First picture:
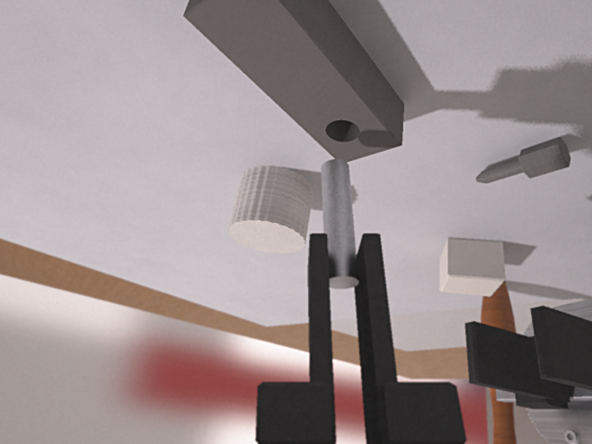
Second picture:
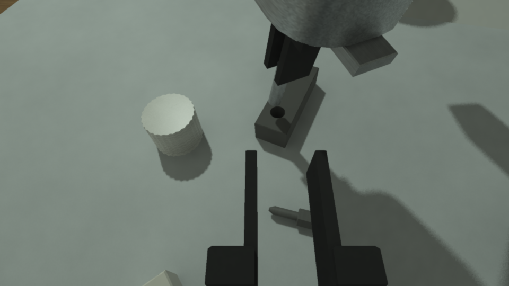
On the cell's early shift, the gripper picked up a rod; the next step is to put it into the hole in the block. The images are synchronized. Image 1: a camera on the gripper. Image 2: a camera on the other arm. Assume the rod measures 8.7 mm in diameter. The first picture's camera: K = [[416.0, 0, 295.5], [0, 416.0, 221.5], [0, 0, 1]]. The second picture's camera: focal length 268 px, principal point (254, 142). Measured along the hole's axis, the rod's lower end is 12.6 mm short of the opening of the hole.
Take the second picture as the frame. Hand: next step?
Swing the rod's rear end 9° left and 5° away from the camera, pivoting on its tip. Move the rod 0.002 m right. Then push it straight in.
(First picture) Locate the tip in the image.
(335, 168)
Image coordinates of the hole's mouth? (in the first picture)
(342, 131)
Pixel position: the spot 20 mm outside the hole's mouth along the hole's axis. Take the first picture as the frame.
(335, 184)
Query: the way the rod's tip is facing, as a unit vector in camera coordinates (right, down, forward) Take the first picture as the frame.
[0.00, -0.86, 0.51]
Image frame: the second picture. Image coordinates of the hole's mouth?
(277, 112)
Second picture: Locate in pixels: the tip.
(274, 100)
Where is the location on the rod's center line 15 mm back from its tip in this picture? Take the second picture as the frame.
(278, 87)
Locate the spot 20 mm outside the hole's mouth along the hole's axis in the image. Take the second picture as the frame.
(278, 93)
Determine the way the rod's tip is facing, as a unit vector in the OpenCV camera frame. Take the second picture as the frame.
[-0.10, 0.44, 0.89]
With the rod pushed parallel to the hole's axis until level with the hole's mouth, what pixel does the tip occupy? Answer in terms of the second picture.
(274, 112)
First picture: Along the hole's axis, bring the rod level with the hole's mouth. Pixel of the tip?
(339, 135)
